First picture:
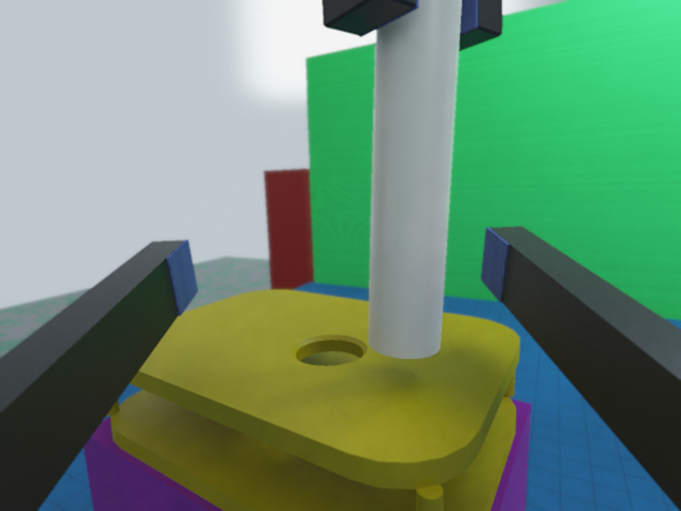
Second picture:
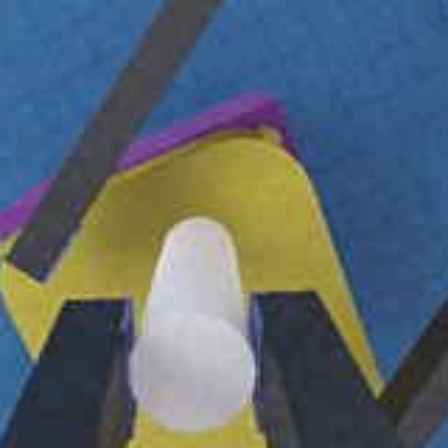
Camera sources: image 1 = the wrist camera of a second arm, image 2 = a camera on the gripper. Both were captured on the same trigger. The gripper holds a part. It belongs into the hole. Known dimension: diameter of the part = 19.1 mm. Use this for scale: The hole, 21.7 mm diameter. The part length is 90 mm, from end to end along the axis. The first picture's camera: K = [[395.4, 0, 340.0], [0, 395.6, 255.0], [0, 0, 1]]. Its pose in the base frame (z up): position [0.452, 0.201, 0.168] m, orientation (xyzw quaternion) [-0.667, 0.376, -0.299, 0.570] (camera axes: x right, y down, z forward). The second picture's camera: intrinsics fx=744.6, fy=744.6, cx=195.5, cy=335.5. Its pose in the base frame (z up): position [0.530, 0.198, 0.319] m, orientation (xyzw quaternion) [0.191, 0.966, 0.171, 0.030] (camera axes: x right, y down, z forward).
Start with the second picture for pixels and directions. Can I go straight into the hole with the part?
No. Tilt the part's back end 2° away from the viewer, pivoting on its tip. Move the part 3.4 mm to the right and 28.2 mm away from the viewer. Then guide it straight in.
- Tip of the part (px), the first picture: (403, 343)
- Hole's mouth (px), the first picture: (329, 348)
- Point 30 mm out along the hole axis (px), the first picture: (326, 256)
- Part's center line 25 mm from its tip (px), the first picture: (407, 250)
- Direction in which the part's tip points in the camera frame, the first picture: [-0.01, 0.98, 0.19]
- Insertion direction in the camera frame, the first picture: [0.03, 0.98, 0.17]
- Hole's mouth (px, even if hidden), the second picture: (218, 339)
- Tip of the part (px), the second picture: (198, 253)
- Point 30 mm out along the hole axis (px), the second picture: (222, 380)
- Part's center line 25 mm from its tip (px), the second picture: (197, 274)
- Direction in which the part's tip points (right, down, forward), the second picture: [0.01, -0.31, 0.95]
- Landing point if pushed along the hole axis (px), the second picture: (198, 245)
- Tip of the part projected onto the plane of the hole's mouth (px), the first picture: (403, 375)
